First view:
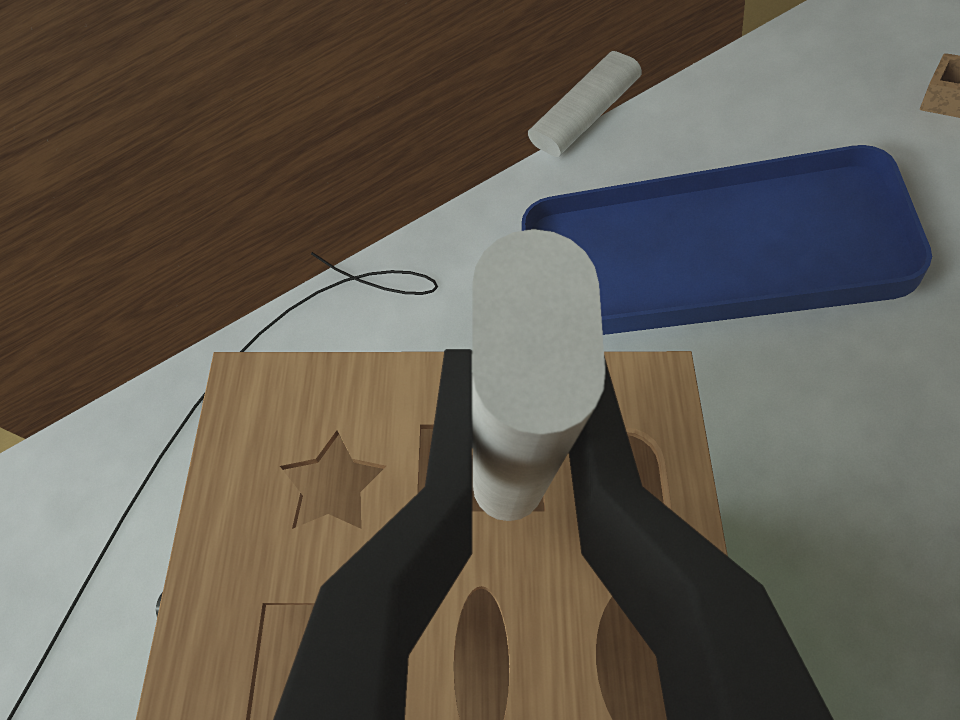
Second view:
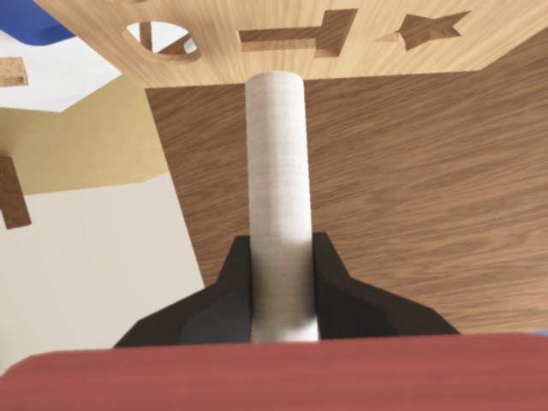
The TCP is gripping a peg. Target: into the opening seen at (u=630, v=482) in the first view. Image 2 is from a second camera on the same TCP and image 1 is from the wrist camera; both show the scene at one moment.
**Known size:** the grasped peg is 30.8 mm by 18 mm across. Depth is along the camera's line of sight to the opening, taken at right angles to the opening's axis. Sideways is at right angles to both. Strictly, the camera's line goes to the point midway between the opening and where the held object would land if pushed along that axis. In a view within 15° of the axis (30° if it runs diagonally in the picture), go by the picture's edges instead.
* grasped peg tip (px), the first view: (507, 460)
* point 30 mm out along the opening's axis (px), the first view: (654, 442)
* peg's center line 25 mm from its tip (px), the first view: (512, 437)
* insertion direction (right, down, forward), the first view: [0.00, 0.49, 0.87]
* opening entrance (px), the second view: (164, 46)
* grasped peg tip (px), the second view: (274, 93)
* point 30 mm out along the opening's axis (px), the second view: (169, 137)
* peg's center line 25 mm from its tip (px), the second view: (277, 168)
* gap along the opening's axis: 1.7 cm
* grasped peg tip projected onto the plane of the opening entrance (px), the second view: (271, 40)
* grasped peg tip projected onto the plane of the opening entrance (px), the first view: (505, 482)
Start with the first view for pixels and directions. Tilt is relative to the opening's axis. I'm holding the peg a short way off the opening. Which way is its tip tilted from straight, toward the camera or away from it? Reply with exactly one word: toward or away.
away
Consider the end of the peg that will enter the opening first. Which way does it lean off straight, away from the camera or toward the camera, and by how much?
Away from the camera, 8°
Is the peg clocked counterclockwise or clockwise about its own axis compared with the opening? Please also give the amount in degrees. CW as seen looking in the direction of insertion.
0 degrees
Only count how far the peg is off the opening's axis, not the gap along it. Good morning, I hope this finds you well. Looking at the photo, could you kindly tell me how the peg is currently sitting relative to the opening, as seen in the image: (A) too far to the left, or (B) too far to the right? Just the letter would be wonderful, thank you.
A
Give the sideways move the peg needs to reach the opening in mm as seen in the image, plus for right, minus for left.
+33 mm
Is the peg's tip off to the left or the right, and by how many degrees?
The left, 3°
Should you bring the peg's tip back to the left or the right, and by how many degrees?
The right, 3°
